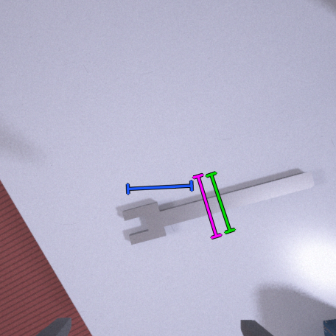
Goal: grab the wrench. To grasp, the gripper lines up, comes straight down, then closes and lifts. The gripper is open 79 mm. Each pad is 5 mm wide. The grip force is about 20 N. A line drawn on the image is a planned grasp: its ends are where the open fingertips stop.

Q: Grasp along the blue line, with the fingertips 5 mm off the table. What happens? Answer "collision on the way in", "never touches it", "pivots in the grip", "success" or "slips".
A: never touches it
